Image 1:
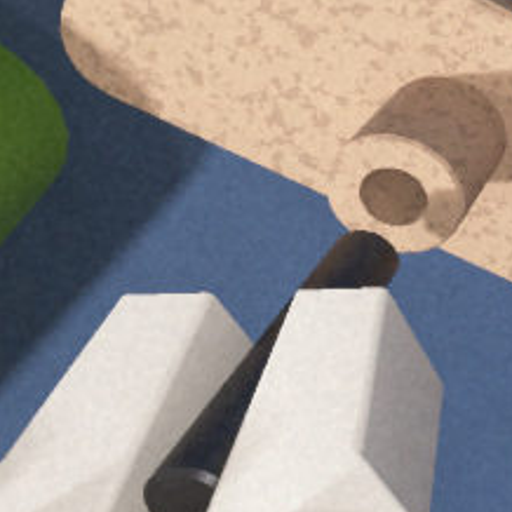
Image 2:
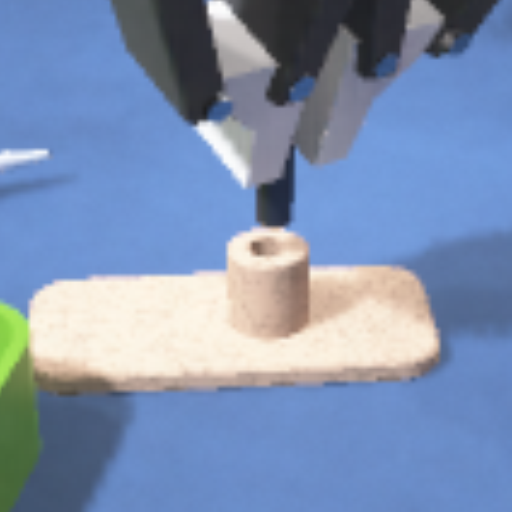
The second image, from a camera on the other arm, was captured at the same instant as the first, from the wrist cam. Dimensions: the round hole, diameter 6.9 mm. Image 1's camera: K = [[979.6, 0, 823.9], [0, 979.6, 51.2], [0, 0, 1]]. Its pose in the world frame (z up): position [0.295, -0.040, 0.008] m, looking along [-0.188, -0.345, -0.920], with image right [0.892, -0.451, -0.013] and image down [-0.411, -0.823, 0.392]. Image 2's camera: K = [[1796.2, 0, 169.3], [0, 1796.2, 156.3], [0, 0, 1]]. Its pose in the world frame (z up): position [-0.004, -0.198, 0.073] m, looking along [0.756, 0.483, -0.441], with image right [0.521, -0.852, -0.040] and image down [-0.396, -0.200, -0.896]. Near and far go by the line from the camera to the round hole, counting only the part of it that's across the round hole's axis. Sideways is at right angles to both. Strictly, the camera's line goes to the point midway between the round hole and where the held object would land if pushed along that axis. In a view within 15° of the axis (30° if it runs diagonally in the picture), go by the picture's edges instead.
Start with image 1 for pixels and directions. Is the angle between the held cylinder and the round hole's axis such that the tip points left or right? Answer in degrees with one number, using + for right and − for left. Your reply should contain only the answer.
-1

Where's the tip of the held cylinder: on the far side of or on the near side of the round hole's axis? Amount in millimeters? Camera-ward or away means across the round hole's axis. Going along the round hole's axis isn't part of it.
2 mm to the far side

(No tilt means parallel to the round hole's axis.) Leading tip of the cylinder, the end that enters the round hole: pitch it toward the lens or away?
Toward the lens
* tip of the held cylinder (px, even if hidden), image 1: (367, 255)
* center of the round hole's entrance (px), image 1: (393, 197)
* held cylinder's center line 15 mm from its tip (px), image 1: (292, 360)
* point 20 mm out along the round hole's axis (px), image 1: (293, 324)
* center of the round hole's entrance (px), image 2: (267, 247)
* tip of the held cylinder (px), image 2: (274, 221)
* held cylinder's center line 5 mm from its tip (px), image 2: (274, 194)
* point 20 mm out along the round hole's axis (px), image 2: (265, 142)
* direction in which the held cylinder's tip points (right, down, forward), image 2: [0.02, 0.91, 0.42]
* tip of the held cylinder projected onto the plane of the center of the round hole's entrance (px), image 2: (274, 254)
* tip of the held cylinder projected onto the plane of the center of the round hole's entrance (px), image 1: (394, 219)
